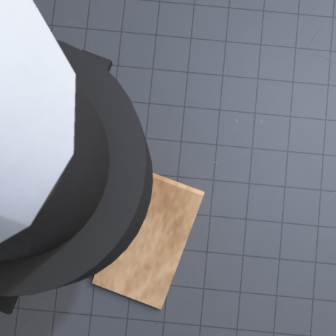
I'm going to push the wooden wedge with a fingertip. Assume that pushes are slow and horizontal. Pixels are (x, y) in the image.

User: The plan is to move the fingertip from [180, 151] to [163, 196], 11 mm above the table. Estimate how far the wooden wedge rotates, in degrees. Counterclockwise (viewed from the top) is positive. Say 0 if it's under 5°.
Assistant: 0
